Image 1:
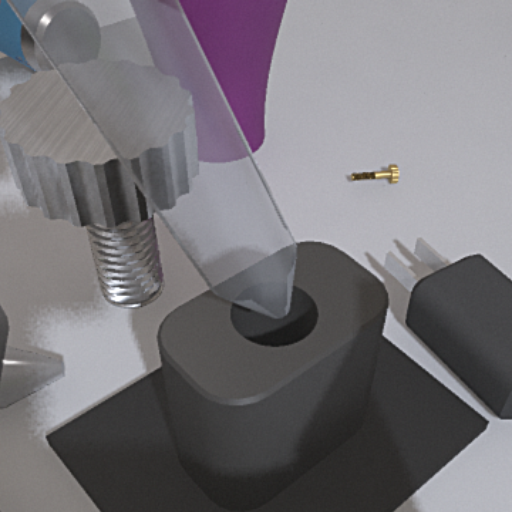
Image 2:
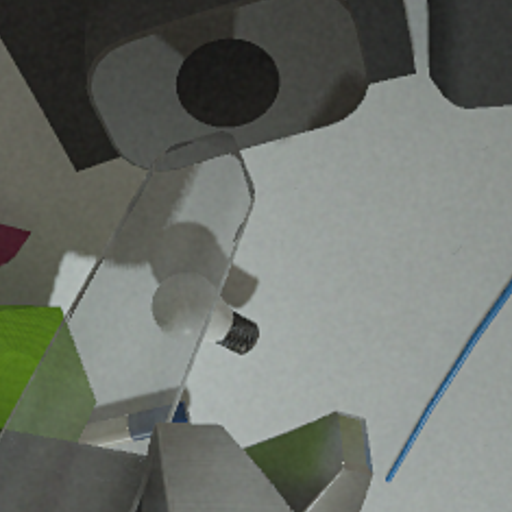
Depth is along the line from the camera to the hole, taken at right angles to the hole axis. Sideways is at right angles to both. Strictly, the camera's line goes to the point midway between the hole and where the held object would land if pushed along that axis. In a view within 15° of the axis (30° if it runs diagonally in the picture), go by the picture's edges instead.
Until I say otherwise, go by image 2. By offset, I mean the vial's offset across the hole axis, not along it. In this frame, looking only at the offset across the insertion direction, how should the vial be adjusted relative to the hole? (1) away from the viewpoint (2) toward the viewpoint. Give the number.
2

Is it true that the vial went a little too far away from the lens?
Yes

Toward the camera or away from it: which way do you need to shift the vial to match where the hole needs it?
Toward

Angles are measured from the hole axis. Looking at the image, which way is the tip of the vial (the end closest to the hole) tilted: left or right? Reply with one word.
right

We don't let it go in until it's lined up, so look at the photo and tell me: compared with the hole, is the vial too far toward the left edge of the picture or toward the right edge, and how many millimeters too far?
Toward the left edge, 3.8 mm
